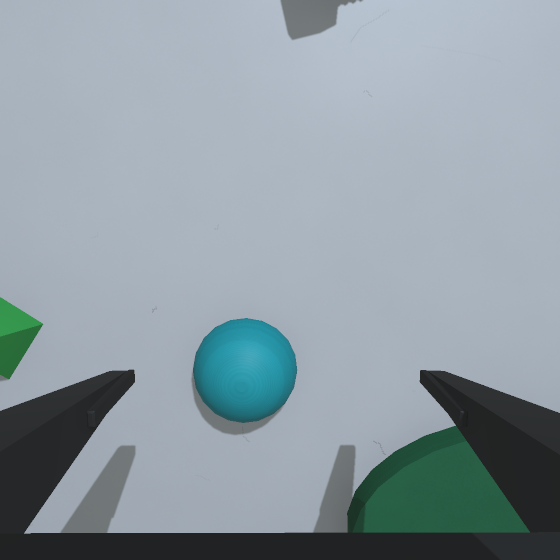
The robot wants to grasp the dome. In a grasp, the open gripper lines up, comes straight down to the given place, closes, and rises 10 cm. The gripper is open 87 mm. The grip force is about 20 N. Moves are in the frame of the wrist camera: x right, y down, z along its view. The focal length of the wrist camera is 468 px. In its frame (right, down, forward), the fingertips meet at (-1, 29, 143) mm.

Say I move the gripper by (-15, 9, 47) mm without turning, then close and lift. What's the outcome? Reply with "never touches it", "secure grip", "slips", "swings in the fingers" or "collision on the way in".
slips
